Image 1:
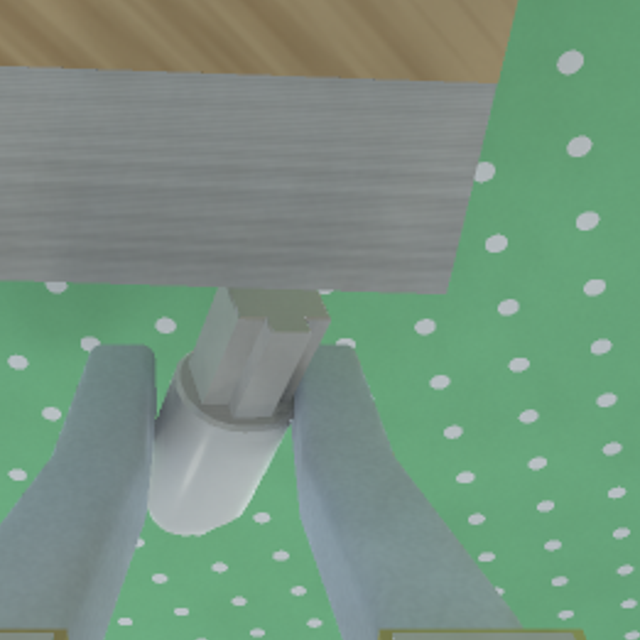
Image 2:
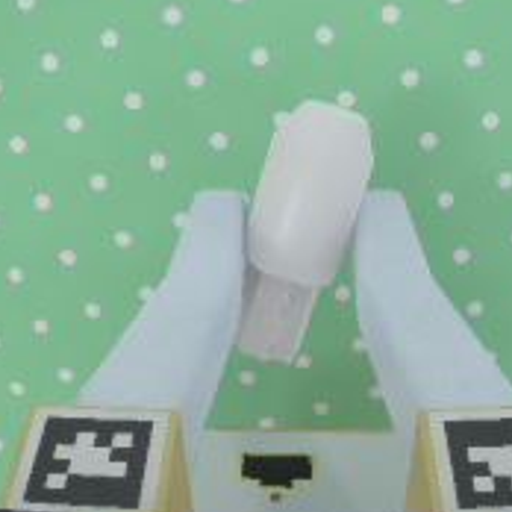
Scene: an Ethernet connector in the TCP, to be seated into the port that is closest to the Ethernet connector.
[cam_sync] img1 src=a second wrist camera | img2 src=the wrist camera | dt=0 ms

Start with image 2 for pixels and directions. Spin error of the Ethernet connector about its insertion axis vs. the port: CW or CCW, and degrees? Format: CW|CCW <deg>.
CW 17

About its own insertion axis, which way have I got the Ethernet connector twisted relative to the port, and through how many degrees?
Clockwise, through 17 degrees.

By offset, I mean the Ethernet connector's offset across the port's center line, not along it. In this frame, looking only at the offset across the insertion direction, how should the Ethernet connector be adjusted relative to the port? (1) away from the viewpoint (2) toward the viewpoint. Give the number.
2

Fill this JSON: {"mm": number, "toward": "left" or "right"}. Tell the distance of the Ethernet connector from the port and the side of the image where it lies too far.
{"mm": 2.9, "toward": "left"}

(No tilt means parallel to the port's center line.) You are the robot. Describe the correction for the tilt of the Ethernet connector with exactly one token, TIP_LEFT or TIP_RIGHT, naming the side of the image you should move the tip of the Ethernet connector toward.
TIP_RIGHT

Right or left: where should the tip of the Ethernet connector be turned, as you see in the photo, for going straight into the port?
right

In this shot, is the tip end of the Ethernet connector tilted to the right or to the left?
It's tilted to the left.
